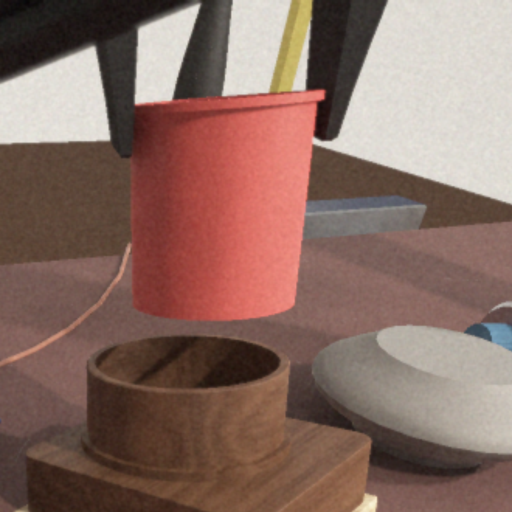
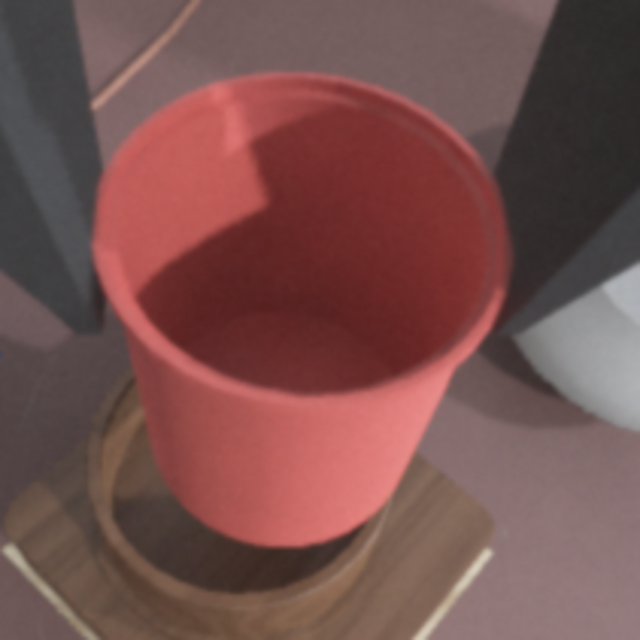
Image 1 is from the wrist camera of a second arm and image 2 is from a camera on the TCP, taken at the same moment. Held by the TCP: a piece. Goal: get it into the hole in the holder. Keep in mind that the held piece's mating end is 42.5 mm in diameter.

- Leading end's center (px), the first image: [211, 301]
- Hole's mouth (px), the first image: [185, 359]
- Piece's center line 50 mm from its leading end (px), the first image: [220, 105]
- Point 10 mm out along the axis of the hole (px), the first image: [186, 325]
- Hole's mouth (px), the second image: [242, 451]
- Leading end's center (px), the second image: [281, 418]
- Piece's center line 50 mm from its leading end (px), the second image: [304, 227]
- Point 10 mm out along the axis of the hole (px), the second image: [243, 427]
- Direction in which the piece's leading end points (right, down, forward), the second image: [-0.07, 0.53, 0.84]
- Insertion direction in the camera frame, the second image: [-0.07, 0.53, 0.85]
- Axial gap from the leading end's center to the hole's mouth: 16.7 mm
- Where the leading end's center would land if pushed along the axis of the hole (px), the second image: [277, 459]
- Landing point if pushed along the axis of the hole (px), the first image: [208, 360]
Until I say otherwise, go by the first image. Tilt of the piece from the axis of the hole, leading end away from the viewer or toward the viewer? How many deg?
Toward, 1°
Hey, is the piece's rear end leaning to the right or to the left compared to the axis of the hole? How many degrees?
0°
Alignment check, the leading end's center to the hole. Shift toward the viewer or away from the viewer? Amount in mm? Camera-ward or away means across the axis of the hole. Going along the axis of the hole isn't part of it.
Away, 0.1 mm
